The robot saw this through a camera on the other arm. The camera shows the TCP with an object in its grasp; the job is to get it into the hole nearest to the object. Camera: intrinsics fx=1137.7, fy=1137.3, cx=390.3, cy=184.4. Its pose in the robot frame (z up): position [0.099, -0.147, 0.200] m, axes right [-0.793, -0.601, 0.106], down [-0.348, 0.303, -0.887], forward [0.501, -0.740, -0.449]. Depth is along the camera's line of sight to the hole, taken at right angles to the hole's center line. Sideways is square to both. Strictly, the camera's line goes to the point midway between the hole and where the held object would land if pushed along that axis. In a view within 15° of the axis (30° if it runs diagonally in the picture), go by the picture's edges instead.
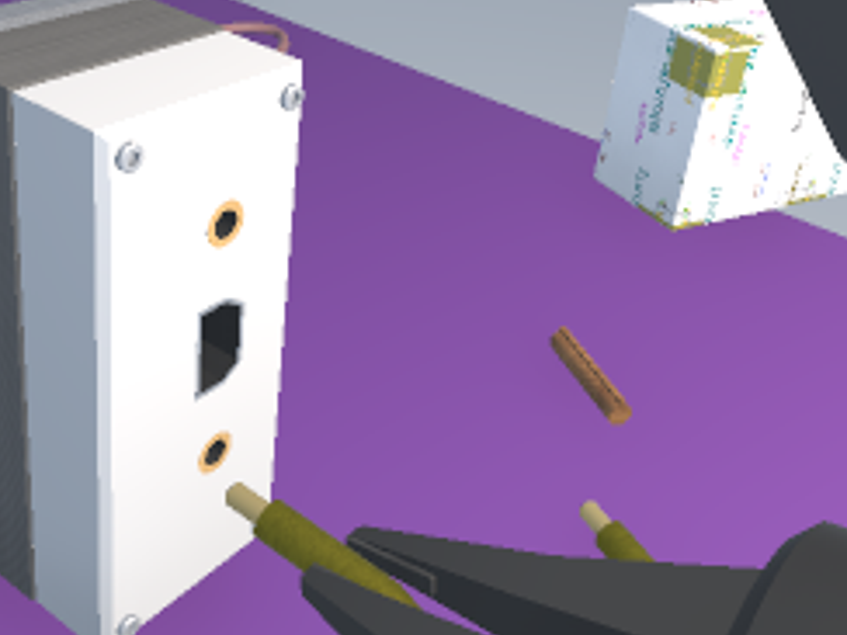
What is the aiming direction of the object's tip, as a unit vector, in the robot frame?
[1.00, 0.00, 0.05]
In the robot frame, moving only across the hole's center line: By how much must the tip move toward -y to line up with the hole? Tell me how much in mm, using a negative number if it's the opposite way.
0.9
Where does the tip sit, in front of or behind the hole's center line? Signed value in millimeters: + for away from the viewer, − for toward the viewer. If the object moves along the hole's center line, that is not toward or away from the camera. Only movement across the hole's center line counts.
4.5
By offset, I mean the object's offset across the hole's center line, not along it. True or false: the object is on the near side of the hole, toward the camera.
False
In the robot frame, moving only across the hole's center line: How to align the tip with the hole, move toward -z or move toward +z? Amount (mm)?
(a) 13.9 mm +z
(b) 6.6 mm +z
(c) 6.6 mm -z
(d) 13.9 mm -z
b
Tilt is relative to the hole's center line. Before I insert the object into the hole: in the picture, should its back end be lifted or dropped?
Lifted
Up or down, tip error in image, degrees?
Up 2°
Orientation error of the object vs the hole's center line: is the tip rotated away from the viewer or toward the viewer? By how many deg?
2° toward
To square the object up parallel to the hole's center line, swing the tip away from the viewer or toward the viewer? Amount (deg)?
2° away
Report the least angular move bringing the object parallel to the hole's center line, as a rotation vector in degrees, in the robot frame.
[0, 3, 0]
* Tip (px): (231, 491)
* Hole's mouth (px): (215, 452)
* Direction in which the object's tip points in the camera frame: [-0.79, -0.39, 0.48]
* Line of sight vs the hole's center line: 59°
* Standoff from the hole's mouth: 6.1 mm
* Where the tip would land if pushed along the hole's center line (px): (211, 478)
